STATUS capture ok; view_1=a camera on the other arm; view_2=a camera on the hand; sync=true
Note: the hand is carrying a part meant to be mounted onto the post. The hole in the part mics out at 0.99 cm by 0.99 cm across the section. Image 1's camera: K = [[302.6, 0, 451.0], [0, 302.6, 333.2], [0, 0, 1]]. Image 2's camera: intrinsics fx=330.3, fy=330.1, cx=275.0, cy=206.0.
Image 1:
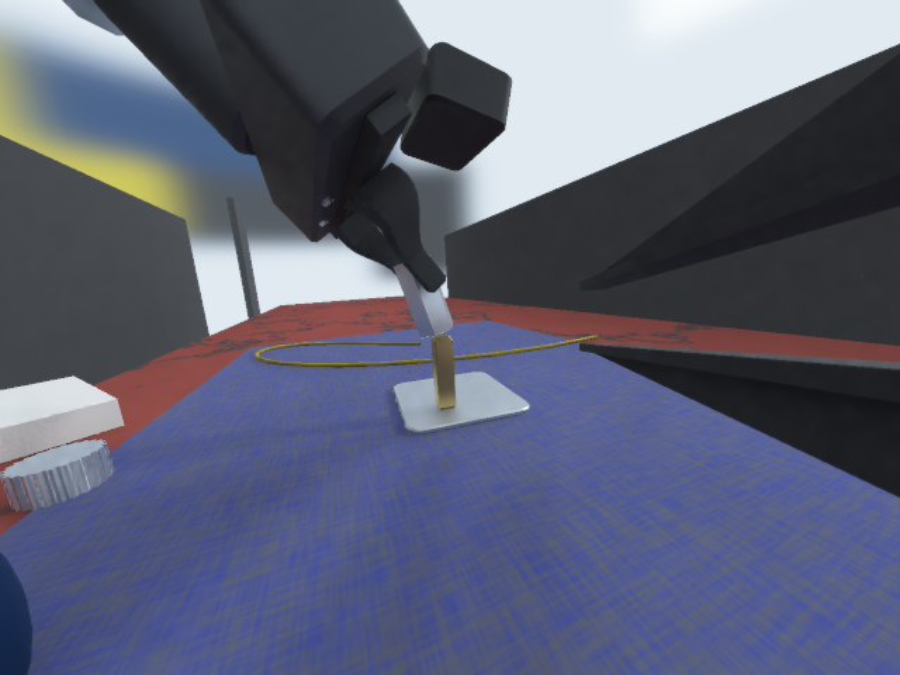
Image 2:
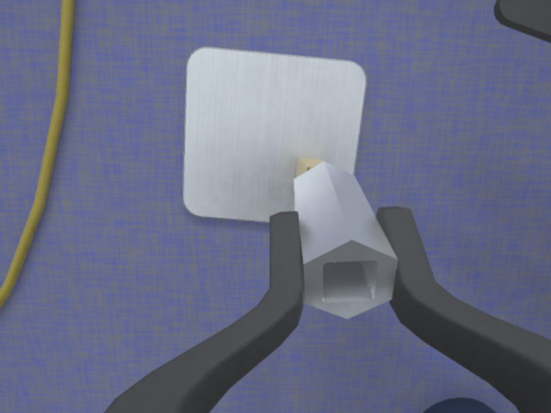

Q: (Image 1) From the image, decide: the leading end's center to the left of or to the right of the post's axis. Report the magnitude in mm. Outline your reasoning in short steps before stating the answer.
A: Leading end at [437, 330], post at [441, 335]
Gap along the axis ≈ 2.8 mm
Pushed straight on, it lands at [437, 336]
Its miss has a component of 3.4 px to the left
Scale that way ≈ 1.94 px/mm
Offset = 3.4 / 1.94 = 1.8 mm
Final answer: 1.8 mm left

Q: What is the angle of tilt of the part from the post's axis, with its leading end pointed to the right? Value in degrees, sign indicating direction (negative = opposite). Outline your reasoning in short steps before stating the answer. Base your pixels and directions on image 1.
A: Leading end at [437, 330]
20 mm back along its center line: [423, 293]
If it were straight, that would be at [434, 291]
The difference has a component of 11.0 px to the left
At about 2.01 px/mm, that's 11.0 / 2.01 = 5.5 mm
Its rear end leans asin(5.5 / 20) = 16° that way, so its leading end points to the right
Final answer: 16

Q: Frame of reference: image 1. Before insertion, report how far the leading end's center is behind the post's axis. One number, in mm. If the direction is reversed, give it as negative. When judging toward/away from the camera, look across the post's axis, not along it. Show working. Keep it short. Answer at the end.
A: Image 1: leading end at [437, 330], post at [441, 335]
Image 2: leading end at [323, 192], post at [322, 184]
Let g be the gap along the axis, d the offset away from image 1's camera, and s the offset to the right in image 1
s ≈ -1.8 mm
In image 1 it looks 2.7 mm out along the axis: 0.98 g + 0.19 d = 2.7
In image 2 it looks 1.9 mm out along the axis: 0.21 g - 0.88 d - 0.42 s = 1.9
Solving: g = 2.9 mm, d = -0.6 mm
Final answer: -0.6

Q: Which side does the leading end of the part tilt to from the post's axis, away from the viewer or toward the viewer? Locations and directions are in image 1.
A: Away

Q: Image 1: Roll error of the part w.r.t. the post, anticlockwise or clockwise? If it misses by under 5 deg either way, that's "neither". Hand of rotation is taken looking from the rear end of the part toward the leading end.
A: Anticlockwise

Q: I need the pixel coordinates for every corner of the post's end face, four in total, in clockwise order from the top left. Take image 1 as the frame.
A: [432, 335], [446, 333], [450, 336], [435, 337]

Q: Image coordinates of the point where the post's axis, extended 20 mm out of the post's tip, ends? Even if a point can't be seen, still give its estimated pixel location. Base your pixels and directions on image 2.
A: [335, 197]

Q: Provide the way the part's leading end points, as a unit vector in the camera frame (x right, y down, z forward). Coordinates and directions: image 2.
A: [0.00, -0.49, 0.87]

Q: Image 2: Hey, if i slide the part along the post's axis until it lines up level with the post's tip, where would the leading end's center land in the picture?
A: [322, 190]
